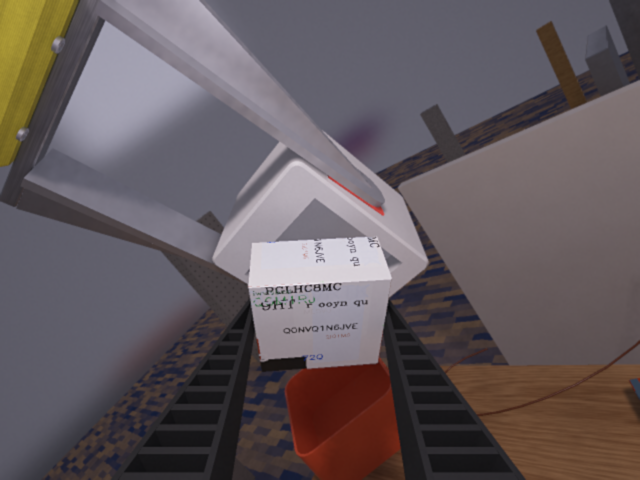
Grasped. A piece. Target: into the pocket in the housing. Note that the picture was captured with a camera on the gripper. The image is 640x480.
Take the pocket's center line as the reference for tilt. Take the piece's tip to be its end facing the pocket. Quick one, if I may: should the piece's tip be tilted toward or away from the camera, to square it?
Away
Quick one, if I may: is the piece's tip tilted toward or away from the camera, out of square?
Toward
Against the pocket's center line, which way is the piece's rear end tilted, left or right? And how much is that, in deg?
Right, 5.2°
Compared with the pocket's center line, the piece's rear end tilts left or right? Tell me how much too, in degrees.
Right, 5.2°
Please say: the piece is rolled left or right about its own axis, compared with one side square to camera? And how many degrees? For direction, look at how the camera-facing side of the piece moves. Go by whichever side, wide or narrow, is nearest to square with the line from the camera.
Right, 4.5°
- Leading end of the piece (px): [315, 284]
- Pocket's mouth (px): [322, 268]
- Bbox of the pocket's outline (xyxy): [244, 197, 402, 324]
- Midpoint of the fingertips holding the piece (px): [319, 303]
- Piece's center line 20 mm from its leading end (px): [319, 322]
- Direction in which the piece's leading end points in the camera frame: [-0.09, -0.60, 0.79]
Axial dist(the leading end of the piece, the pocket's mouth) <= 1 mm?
No
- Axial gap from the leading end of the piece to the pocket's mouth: 10.9 mm
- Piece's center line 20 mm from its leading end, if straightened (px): [315, 319]
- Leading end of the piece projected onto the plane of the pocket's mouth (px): [315, 268]
